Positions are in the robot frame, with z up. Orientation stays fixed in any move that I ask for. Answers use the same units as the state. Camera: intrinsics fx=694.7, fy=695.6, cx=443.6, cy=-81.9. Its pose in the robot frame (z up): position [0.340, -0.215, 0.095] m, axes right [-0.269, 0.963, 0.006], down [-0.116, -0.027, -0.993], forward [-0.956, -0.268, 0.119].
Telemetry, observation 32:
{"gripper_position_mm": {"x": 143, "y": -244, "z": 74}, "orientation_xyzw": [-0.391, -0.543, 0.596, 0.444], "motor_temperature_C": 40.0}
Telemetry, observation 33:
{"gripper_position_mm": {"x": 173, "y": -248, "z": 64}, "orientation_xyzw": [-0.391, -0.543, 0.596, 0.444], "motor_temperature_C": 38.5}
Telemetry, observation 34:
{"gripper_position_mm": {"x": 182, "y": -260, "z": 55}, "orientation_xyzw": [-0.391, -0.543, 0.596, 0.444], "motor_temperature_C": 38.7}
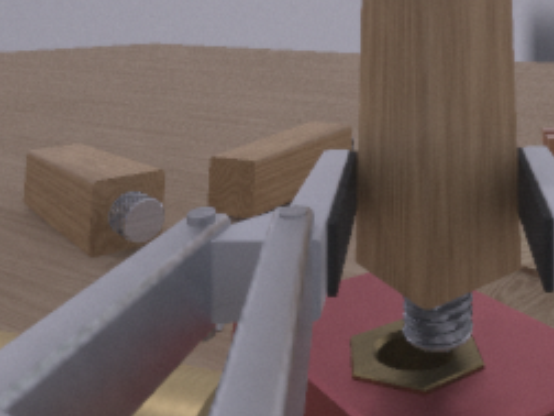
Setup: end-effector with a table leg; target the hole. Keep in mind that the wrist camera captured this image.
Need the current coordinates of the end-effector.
{"x": 182, "y": -260, "z": 55}
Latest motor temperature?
38.7 C
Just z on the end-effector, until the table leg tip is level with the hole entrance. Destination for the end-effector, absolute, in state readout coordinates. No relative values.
{"x": 182, "y": -260, "z": 52}
